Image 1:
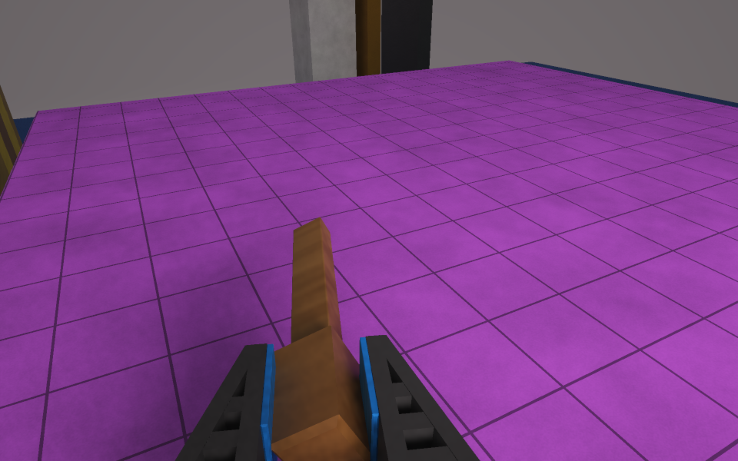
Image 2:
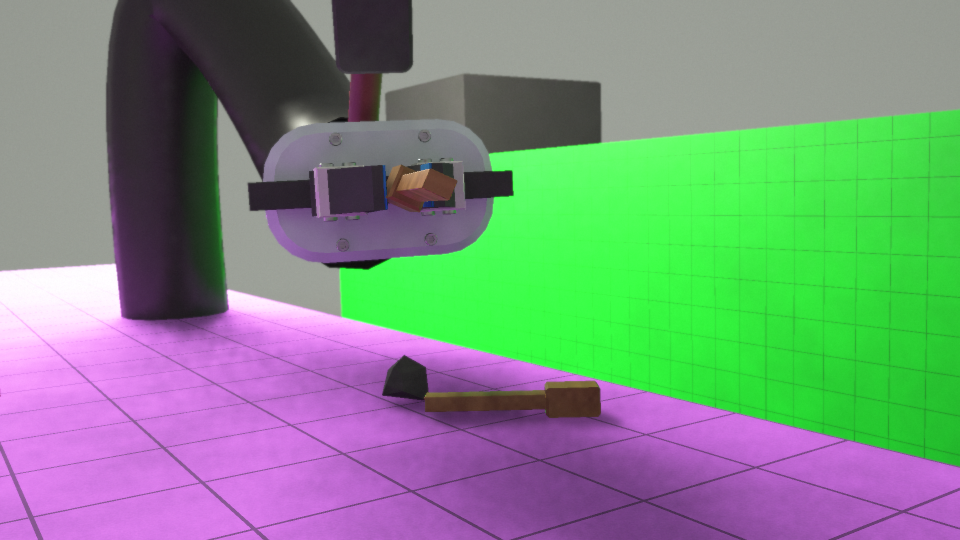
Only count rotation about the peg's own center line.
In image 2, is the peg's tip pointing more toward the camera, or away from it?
Toward
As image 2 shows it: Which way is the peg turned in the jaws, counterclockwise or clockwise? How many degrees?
27° clockwise
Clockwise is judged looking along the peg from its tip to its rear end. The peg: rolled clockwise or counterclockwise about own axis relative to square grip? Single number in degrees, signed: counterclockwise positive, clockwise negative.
-27
